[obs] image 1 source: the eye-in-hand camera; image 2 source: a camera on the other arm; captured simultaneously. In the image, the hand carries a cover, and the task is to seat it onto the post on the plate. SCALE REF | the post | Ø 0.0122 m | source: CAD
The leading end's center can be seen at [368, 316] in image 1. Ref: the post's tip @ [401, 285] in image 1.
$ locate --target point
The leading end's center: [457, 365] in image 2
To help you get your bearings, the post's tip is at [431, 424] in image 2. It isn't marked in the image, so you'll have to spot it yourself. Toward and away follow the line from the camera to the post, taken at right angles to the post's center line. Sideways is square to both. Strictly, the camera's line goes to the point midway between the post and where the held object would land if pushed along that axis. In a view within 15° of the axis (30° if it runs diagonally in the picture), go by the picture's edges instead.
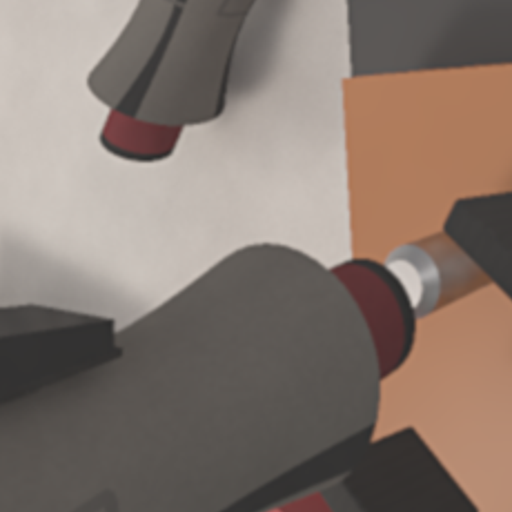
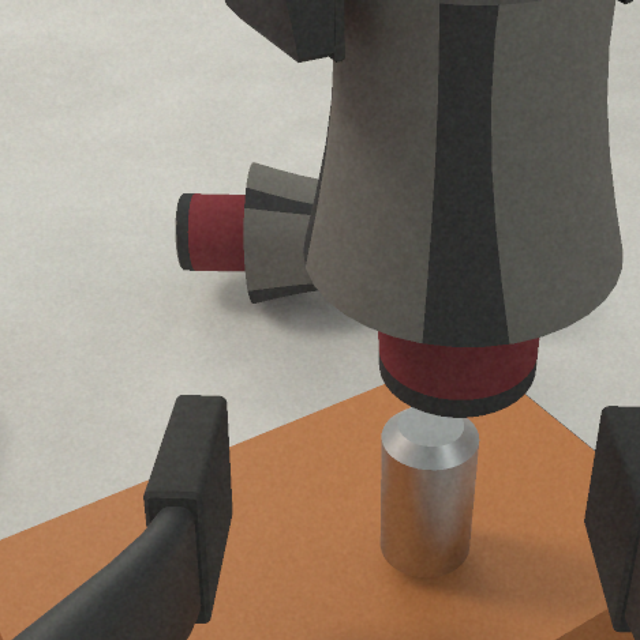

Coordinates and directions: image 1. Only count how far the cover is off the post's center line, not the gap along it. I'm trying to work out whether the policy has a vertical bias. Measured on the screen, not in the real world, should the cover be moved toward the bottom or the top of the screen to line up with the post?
Top
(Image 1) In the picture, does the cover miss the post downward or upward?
It misses downward in the picture.
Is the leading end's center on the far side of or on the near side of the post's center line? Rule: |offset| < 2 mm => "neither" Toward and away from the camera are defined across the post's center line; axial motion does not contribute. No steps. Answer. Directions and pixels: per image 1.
Near side
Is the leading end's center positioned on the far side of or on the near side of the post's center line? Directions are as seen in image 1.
Near side
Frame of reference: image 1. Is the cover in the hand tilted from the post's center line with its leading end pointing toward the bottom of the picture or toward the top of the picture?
Up
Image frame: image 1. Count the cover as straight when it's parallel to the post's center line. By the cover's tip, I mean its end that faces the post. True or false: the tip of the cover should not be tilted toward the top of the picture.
True
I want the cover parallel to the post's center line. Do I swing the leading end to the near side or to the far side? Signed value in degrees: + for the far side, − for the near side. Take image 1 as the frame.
-1
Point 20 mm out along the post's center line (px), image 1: [302, 328]
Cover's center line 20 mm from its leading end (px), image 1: [256, 380]
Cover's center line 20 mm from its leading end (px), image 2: [463, 214]
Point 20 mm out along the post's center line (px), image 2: [438, 287]
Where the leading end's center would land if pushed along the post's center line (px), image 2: [451, 448]
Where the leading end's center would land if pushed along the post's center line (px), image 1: [426, 290]
